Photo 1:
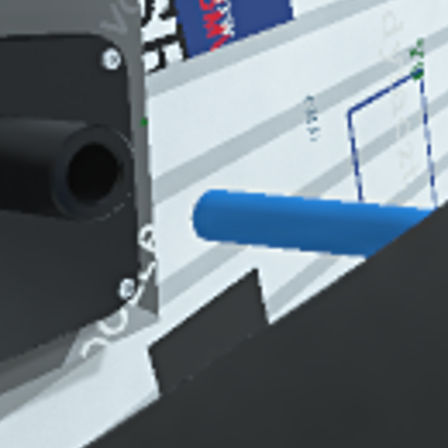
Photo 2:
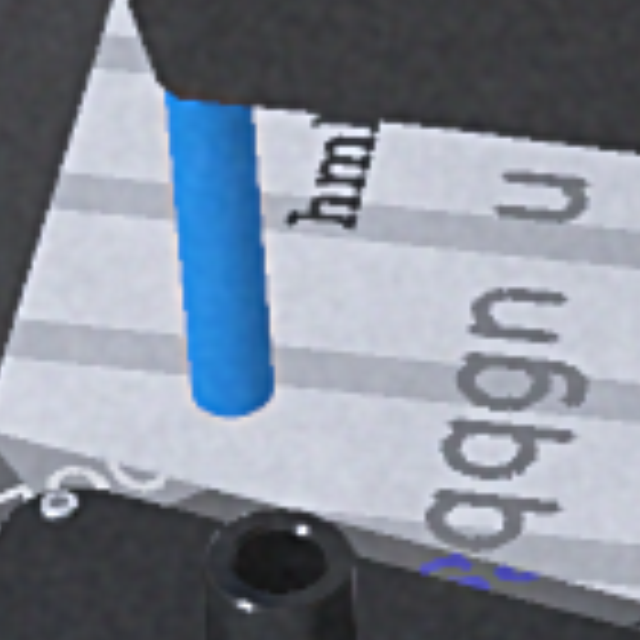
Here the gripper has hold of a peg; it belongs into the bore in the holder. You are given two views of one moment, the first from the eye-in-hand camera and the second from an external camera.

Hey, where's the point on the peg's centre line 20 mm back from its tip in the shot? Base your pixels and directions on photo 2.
(220, 235)
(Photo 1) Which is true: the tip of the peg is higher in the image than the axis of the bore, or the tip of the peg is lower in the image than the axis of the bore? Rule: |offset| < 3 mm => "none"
lower
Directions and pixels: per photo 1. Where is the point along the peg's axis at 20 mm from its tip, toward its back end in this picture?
(322, 225)
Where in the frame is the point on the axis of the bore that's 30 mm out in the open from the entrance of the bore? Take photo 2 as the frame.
(276, 325)
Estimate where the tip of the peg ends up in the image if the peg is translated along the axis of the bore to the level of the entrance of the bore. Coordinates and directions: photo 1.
(139, 204)
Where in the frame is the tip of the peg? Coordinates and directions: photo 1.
(208, 214)
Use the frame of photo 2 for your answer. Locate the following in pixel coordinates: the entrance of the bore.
(280, 557)
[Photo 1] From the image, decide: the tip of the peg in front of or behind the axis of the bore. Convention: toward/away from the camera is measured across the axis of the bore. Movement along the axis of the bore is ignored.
behind
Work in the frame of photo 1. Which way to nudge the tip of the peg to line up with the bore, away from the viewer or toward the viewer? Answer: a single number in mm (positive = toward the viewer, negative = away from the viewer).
9
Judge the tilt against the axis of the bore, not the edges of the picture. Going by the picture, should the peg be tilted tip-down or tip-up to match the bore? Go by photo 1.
tip-up
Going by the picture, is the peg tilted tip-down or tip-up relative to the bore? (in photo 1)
tip-down
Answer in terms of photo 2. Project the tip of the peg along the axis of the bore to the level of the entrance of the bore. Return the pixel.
(235, 495)
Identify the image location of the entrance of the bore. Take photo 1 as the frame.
(96, 173)
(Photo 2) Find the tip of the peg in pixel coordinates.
(233, 392)
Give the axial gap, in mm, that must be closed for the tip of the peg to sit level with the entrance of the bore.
14 mm
